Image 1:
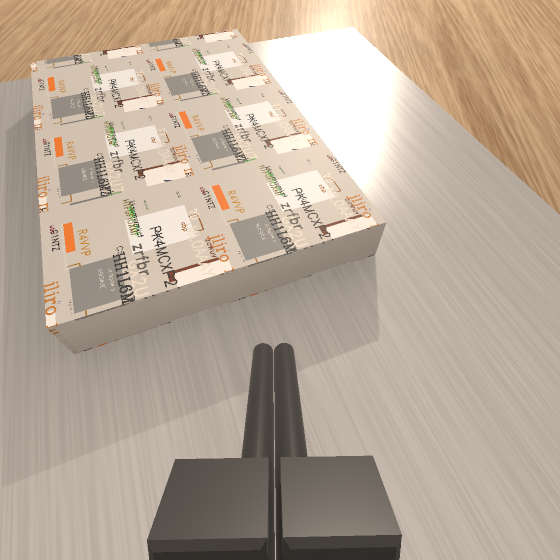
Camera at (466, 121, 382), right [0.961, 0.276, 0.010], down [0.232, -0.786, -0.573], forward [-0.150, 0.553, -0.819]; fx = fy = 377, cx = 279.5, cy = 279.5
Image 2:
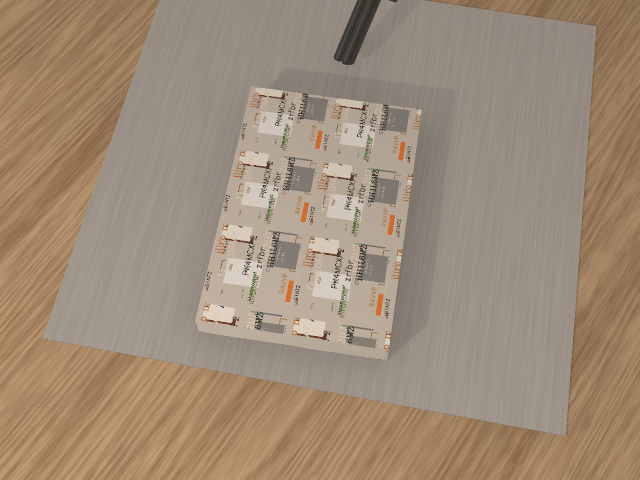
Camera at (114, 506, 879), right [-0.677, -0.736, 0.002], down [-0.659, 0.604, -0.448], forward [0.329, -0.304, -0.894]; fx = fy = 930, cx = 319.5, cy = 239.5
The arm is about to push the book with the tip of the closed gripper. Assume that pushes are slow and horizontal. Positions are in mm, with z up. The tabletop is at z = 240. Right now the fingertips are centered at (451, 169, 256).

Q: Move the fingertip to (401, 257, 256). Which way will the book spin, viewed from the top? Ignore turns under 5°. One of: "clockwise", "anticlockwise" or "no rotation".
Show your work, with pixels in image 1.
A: The push goes from (273, 368) to (227, 180).
In image 1, it goes mostly up.
The center of mass is at (178, 145). Projected to the push's height, it's at (177, 138).
The push's line passes right of the center of mass.
Pushing up, right of the center of mass, turns it counterclockwise.
Answer: anticlockwise
